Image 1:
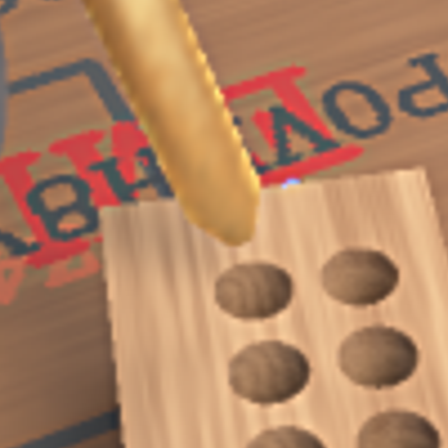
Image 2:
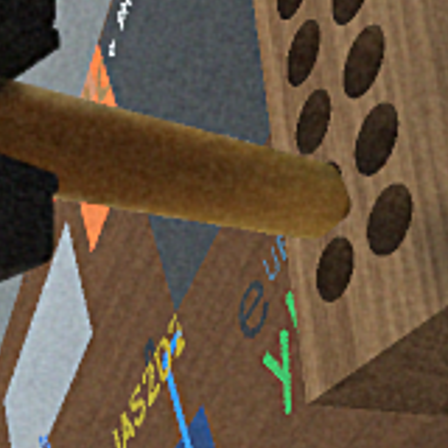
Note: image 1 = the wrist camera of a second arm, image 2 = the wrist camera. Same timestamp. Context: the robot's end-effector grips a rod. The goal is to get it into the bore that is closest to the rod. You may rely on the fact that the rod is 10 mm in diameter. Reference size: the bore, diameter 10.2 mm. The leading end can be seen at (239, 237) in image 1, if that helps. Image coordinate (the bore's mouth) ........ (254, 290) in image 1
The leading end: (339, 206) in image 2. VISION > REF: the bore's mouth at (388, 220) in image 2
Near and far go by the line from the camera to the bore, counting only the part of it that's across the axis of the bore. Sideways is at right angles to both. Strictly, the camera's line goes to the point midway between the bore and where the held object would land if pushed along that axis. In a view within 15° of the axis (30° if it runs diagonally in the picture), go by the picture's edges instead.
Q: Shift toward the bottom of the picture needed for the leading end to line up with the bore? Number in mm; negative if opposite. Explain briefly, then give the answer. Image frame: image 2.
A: Leading end at (339, 206), bore at (388, 220)
Gap along the axis ≈ 9.7 mm
Pushed straight in, it lands at (395, 217)
Its miss has a component of 3.8 px toward the top of the picture
Scale that way ≈ 7.49 px/mm
Offset = 3.8 / 7.49 = 0.5 mm
Answer: +0.5
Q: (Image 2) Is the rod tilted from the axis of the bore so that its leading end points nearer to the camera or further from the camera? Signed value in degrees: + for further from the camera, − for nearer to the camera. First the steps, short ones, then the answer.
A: If it were straight, the rod would be seen about 57° from end-on
It's seen about 36° from end-on
Its rear end leans 57 - 36 = 21° nearer to the camera, so its leading end points further from the camera
Answer: +21
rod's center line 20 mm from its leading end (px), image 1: (180, 107)
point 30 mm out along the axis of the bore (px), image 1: (242, 118)
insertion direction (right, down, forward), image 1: [-0.05, 0.69, 0.72]
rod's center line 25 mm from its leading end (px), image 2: (220, 181)
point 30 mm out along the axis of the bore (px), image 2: (207, 185)
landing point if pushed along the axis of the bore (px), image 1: (243, 289)
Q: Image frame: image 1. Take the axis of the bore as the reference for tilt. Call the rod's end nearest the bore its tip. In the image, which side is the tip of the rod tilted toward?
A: Right
